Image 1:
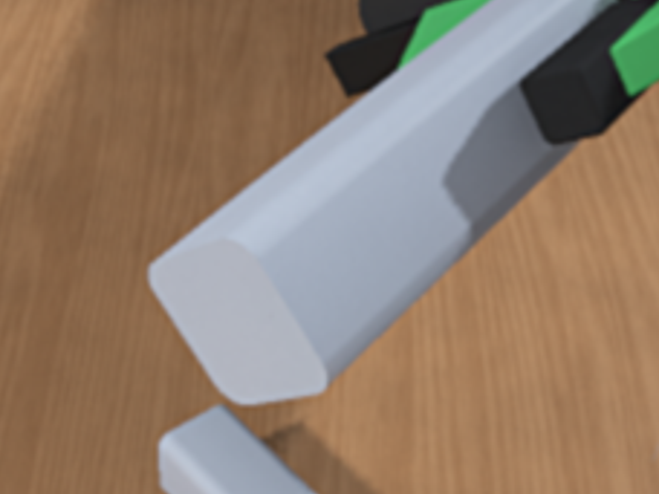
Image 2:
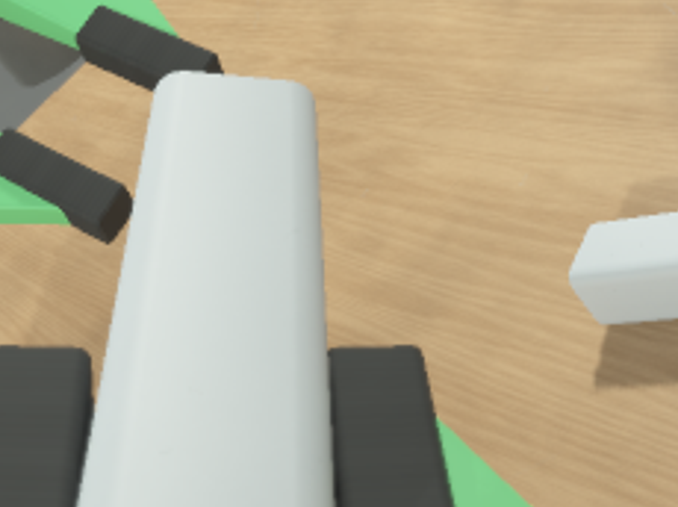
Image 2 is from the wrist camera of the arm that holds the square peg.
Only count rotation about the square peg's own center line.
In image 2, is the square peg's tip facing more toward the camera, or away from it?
Away

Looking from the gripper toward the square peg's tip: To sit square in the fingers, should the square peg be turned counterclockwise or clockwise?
Counterclockwise
